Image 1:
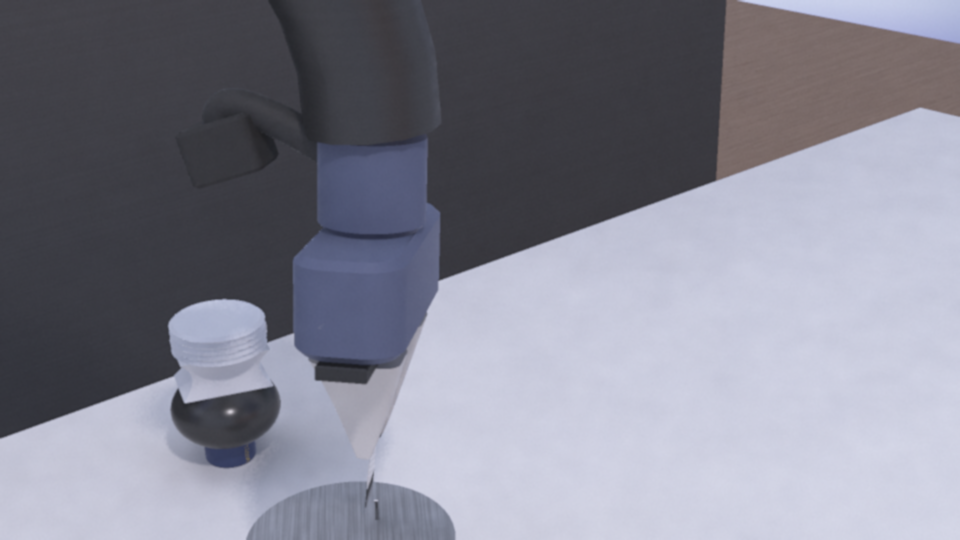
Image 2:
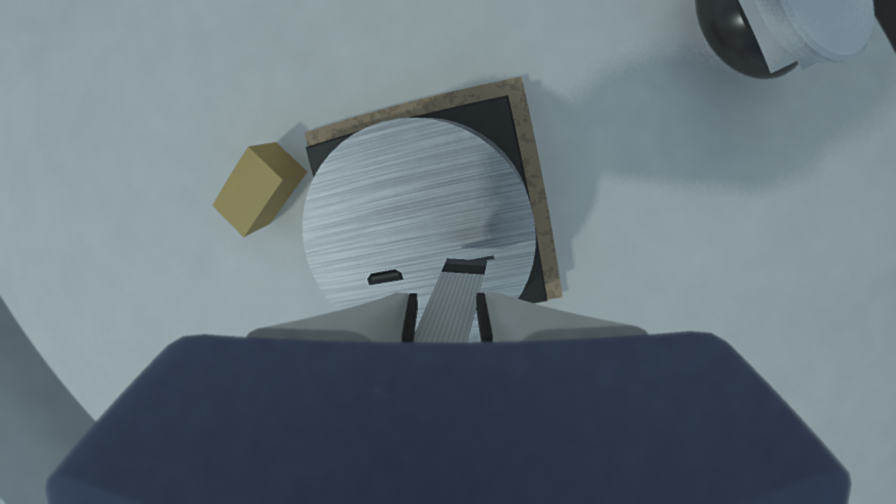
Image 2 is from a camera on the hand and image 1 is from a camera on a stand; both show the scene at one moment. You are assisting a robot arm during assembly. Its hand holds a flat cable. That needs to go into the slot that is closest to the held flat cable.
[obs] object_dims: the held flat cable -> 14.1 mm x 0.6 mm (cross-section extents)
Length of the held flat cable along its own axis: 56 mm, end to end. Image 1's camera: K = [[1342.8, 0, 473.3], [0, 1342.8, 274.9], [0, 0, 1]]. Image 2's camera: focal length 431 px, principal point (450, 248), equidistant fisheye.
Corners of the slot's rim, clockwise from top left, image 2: (453, 263), (493, 255), (494, 259), (454, 266)
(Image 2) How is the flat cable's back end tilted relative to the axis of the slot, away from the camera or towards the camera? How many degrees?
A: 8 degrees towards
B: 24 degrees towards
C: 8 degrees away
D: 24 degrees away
C
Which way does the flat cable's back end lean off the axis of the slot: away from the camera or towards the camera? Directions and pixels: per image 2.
Away
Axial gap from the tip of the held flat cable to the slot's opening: 7.2 mm
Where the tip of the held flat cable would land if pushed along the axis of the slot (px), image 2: (468, 253)
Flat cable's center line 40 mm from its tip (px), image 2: (444, 327)
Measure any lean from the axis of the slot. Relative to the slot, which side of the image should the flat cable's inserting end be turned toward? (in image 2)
Left
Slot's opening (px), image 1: (376, 509)
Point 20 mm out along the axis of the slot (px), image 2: (469, 281)
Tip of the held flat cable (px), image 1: (368, 497)
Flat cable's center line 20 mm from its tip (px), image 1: (372, 460)
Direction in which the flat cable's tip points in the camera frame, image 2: [0.18, -0.42, 0.89]
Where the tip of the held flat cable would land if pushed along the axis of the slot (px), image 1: (369, 511)
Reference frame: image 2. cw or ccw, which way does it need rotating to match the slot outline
ccw
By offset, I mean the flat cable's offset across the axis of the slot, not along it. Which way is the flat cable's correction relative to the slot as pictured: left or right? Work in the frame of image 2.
Right
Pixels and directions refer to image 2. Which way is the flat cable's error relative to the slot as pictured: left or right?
Left
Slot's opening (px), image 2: (473, 261)
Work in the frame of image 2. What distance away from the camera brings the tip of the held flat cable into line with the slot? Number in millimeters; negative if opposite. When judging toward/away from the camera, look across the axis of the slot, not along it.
+2.3
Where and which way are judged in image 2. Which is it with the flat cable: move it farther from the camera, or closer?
Move it farther from the camera, 2.3 mm.
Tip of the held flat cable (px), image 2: (467, 260)
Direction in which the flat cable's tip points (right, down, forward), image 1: [-0.11, 0.87, 0.47]
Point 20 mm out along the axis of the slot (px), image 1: (374, 470)
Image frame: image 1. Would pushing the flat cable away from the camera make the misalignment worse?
No
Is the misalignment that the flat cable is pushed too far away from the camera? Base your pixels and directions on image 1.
No
